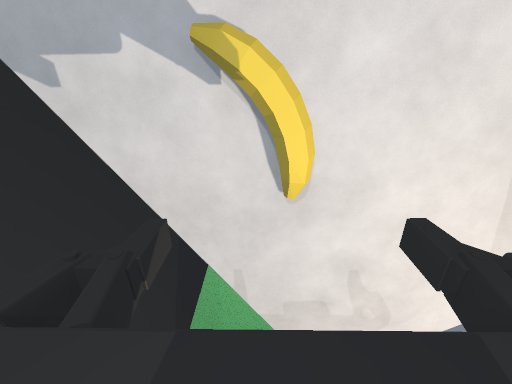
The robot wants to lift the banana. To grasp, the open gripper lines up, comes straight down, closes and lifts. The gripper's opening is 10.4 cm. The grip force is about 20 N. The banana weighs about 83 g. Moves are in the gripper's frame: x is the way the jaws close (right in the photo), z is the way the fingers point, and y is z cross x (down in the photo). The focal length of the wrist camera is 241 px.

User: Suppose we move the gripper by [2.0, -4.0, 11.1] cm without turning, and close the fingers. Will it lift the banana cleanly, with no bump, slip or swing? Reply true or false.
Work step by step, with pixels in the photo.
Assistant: Open fingertips: [234, 112] and [364, 110]
Their height above the table: 1.1 cm
Way in: clear.
The fingers overlap it by 1.7 cm from their tips.
Width at the pads: 4.0 cm
Once gripped, the pads press on it head-on.
Weight: about 83 g
Center of mass: [273, 110], 0.6 cm horizontally from the middle of where it's gripped
The pads can hold that.
Answer: true

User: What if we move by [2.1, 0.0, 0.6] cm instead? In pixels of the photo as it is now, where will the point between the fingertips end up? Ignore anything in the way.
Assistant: [327, 224]

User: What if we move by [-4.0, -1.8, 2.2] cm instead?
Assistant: [201, 178]
